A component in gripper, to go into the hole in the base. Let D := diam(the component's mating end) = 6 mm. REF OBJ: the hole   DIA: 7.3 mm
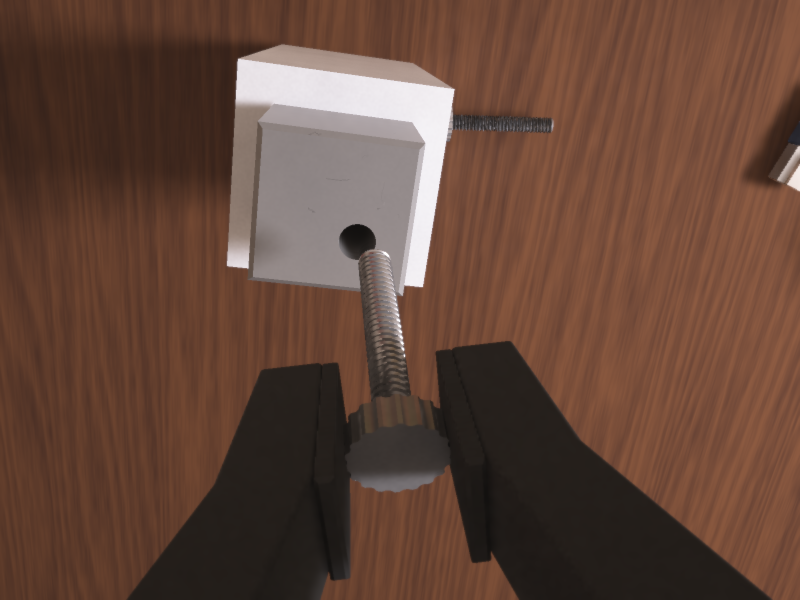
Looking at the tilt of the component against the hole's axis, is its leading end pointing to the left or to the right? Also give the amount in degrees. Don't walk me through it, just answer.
Left, 1°
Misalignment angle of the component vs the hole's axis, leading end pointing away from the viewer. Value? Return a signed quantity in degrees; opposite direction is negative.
-18
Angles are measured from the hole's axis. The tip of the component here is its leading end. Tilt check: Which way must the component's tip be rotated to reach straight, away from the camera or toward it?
The tip must be rotated 18° away from the camera.
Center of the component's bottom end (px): (374, 261)
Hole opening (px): (357, 242)
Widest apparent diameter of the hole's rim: 37 px
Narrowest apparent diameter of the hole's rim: 36 px
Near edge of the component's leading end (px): (373, 248)
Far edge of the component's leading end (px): (375, 274)
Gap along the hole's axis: 13 mm
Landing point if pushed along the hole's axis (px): (372, 240)
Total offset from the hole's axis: 3 mm
